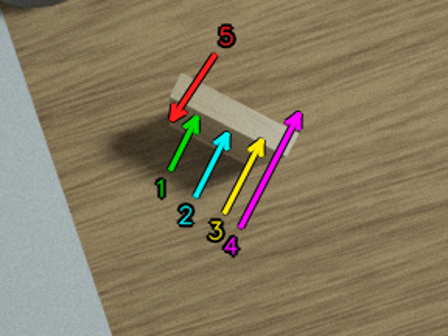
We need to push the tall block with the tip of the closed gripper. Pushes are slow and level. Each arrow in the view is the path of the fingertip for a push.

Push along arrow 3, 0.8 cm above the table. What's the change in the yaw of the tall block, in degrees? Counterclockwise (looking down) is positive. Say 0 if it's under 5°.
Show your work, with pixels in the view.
The push goes from (225, 212) to (261, 141).
In the view, it goes mostly up.
The center of mass is at (223, 128). Projected to the push's height, it's at (216, 137).
The push's line passes right of the center of mass.
Pushing up, right of the center of mass, turns it counterclockwise.
Answer: 26
